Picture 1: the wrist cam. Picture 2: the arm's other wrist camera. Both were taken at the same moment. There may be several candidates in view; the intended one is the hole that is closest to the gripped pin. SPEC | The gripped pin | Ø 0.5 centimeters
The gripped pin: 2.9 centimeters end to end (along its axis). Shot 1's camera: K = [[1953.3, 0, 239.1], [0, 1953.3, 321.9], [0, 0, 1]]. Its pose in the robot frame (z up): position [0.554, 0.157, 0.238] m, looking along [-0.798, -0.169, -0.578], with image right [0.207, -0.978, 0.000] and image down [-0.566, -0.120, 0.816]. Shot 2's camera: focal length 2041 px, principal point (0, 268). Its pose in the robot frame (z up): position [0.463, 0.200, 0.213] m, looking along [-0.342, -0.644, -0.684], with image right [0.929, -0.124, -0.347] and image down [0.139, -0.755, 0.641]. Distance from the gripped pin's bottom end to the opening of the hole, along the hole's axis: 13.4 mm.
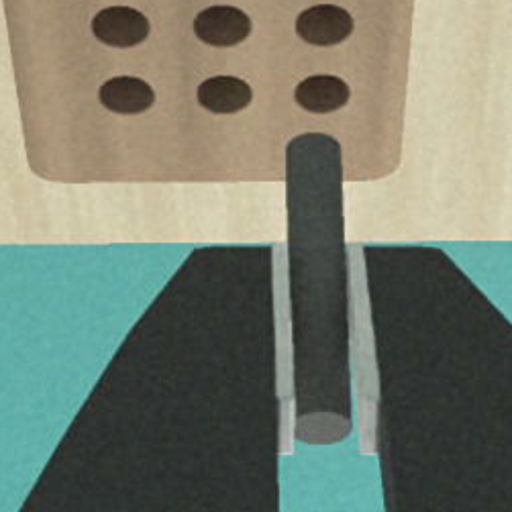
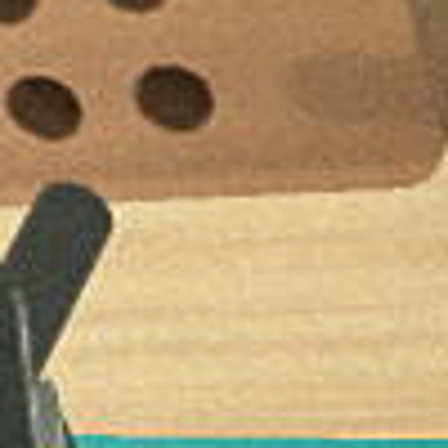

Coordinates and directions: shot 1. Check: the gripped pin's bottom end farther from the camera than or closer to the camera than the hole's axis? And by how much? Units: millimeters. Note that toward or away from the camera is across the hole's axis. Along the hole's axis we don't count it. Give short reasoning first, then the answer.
Shot 1: tip at (313, 150), hole at (324, 25)
Shot 2: tip at (74, 214), hole at (174, 99)
Let g be the gap along the axis, d the offset away from shot 1's camera, and s the offset to the right in shot 1
s ≈ -1.4 mm
In shot 1 it looks 11.0 mm out along the axis: 0.72 g + 0.69 d = 11.0
In shot 2 it looks -2.4 mm across the axis (right is positive): -0.77 d + 0.64 s = -2.4
Solving: g = 13.4 mm, d = 2.0 mm
Answer: farther, 2.0 mm
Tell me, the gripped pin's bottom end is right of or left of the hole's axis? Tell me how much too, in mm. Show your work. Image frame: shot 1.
Tip at (313, 150), hole at (324, 25)
Gap along the axis ≈ 13.4 mm
Pushed straight in, it lands at (310, 40)
Its miss has a component of 14.7 px left
Scale that way ≈ 10.8 px/mm
Offset = 14.7 / 10.8 = 1.4 mm
Answer: left, 1.4 mm
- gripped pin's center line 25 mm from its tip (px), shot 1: (320, 384)
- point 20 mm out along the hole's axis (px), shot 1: (330, 194)
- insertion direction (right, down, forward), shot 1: [0.00, -0.82, 0.58]
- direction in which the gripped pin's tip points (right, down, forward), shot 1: [0.00, -0.82, 0.58]
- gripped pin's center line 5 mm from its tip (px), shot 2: (46, 267)
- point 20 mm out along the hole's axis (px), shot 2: (74, 301)
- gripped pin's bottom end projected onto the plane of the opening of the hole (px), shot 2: (140, 85)
